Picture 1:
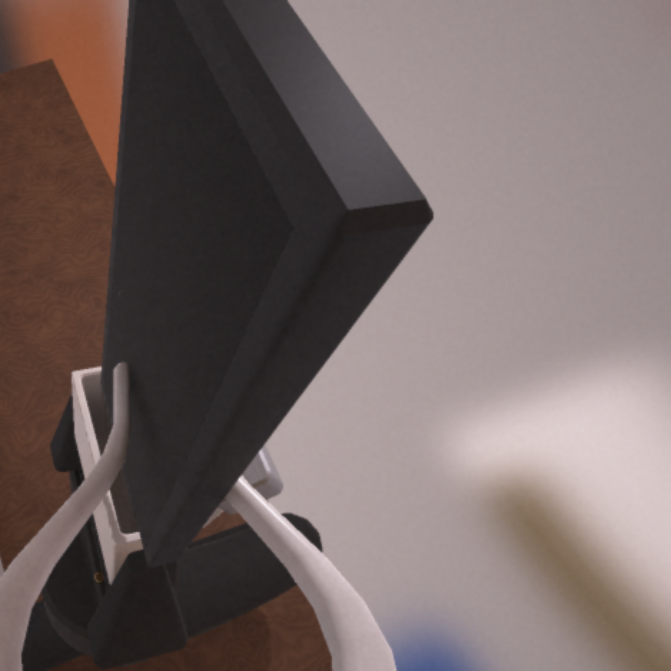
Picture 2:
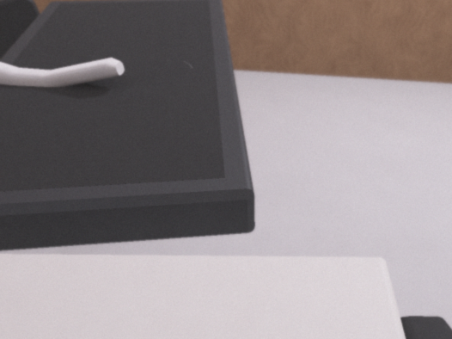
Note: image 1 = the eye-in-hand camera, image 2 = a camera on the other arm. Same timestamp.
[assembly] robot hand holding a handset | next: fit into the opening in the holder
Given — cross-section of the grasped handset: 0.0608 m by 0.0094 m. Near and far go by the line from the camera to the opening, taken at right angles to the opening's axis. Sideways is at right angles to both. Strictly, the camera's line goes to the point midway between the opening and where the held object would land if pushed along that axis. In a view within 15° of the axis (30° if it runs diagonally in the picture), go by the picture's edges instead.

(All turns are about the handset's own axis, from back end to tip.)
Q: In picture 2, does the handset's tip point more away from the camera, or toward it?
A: toward

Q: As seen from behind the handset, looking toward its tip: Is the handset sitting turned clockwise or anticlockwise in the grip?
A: anticlockwise

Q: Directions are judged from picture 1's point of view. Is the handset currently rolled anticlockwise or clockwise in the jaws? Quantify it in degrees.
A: 13° anticlockwise

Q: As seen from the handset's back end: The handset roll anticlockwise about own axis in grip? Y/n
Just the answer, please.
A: yes
